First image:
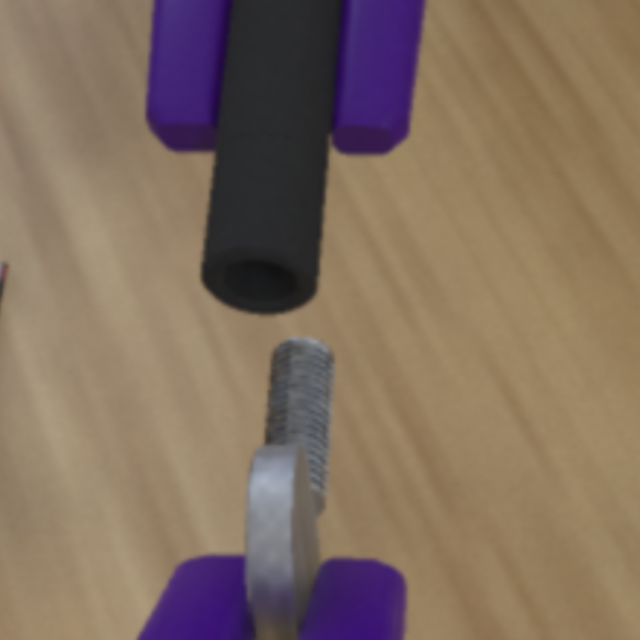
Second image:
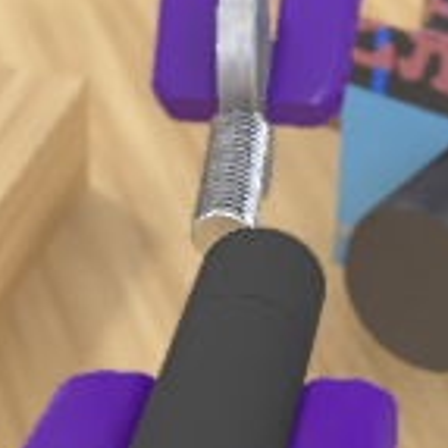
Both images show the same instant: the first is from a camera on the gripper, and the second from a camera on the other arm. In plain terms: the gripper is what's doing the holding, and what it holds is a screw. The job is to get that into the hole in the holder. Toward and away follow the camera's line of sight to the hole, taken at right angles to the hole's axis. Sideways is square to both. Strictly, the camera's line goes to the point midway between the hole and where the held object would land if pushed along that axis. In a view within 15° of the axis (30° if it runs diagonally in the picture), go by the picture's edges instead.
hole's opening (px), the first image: [258, 285]
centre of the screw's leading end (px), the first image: [303, 357]
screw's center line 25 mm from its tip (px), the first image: [283, 619]
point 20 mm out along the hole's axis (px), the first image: [236, 509]
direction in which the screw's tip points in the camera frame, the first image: [-0.04, -0.77, 0.64]
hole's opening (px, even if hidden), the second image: [263, 282]
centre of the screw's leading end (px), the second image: [222, 238]
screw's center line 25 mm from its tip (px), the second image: [251, 63]
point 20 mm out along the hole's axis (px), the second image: [296, 176]
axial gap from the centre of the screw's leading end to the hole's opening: 7 mm
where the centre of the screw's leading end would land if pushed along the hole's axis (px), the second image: [207, 278]
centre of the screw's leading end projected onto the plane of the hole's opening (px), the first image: [309, 284]

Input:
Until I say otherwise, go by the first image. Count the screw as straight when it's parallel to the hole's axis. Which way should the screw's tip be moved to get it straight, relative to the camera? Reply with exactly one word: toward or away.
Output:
toward

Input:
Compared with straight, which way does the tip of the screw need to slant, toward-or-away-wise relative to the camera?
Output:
Toward the camera

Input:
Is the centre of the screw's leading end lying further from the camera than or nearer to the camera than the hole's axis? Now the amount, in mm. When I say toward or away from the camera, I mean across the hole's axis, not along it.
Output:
nearer, 1 mm

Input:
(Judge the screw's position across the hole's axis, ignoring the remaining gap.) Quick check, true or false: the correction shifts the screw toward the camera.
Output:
False

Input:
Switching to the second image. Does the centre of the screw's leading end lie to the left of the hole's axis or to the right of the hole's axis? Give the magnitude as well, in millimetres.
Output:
left, 4 mm

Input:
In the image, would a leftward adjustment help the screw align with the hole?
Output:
No
